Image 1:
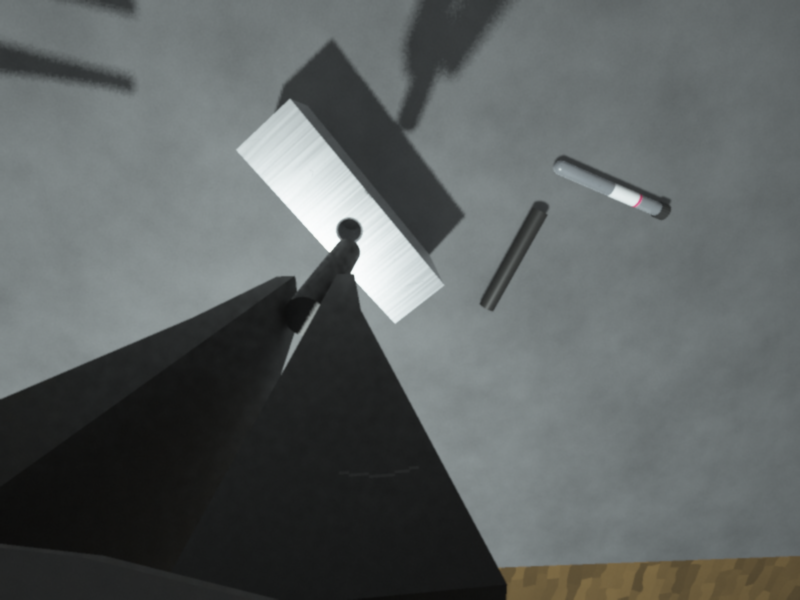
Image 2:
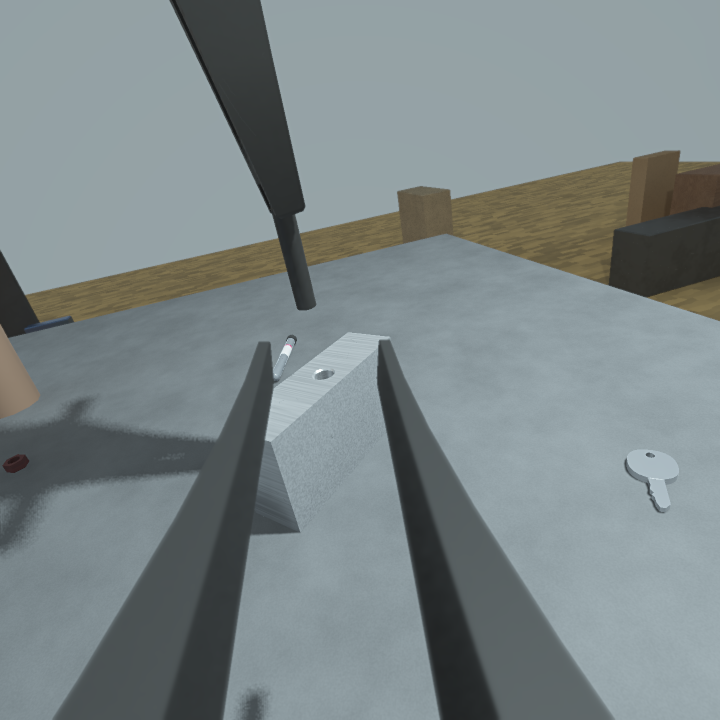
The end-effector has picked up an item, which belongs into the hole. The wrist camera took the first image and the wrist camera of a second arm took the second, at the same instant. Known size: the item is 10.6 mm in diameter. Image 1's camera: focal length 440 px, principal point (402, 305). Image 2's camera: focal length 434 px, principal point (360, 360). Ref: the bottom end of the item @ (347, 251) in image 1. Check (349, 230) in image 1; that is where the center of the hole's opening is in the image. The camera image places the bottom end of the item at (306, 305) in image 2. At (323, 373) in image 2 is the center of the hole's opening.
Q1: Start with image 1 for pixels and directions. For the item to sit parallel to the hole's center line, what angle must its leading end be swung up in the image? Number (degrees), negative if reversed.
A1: 1

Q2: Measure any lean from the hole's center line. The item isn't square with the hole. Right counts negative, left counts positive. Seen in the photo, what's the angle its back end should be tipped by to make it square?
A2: -6°

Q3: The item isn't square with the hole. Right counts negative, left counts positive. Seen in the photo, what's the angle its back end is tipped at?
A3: 6°
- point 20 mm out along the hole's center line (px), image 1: (347, 240)
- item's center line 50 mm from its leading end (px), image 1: (320, 291)
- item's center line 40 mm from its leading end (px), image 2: (287, 231)
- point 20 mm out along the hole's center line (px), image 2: (316, 342)
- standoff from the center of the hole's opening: 41 mm
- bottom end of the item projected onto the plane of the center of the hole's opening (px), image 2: (322, 373)
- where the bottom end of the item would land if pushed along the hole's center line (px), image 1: (351, 230)

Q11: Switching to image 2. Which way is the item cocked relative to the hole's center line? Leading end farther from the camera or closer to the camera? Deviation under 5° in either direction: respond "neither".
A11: farther

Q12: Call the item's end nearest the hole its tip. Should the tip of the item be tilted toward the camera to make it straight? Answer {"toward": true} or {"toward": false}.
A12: {"toward": true}
